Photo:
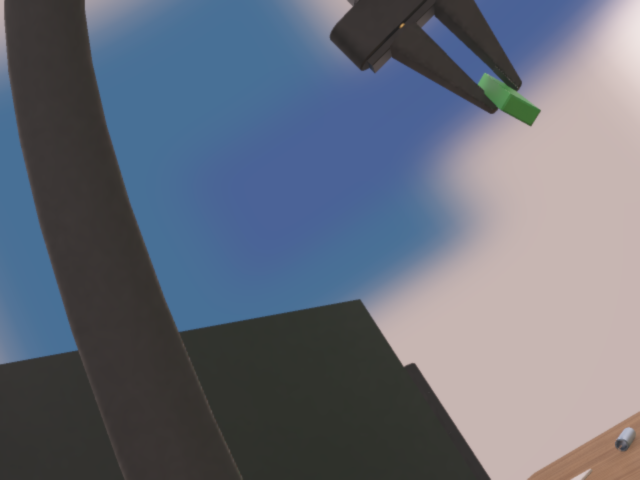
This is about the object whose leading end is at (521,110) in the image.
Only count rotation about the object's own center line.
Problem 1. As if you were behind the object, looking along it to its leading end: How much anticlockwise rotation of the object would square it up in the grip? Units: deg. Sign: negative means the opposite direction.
19
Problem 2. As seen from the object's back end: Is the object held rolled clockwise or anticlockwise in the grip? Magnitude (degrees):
19° clockwise
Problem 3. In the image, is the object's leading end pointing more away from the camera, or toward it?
Toward
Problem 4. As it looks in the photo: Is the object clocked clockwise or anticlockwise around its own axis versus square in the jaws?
Anticlockwise
